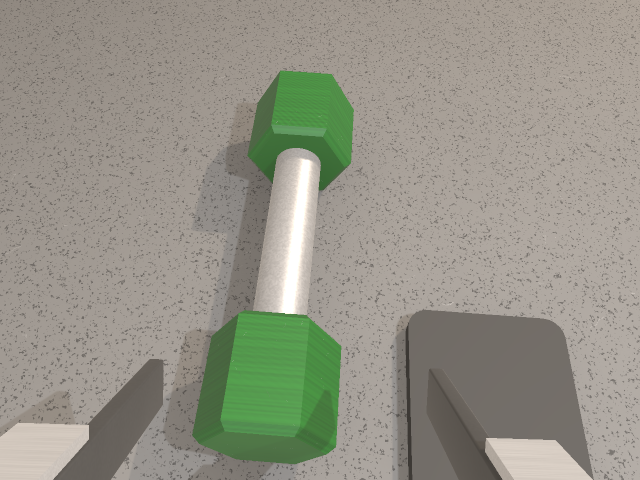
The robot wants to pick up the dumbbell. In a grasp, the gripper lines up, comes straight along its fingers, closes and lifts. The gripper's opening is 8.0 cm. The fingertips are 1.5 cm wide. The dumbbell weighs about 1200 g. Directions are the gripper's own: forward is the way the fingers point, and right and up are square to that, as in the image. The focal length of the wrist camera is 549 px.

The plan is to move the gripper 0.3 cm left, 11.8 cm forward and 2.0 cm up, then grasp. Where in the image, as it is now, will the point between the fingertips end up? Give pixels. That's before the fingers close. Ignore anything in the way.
(299, 265)

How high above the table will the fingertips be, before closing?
0.6 cm

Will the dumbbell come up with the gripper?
Yes.
